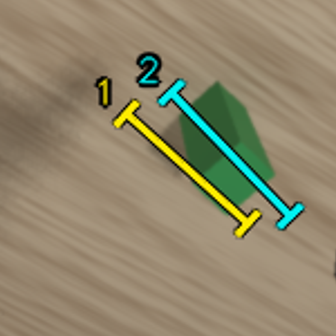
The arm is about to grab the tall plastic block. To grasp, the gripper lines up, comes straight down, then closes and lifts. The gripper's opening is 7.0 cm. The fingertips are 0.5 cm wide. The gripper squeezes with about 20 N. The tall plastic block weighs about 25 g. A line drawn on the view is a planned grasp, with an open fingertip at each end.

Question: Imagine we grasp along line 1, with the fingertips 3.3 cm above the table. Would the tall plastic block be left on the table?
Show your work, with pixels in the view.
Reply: Open fingertips: [126, 113] and [247, 223]
Way in: clear.
Between the pads: nothing. They close 0.3 cm to the side of it.
Answer: Yes.
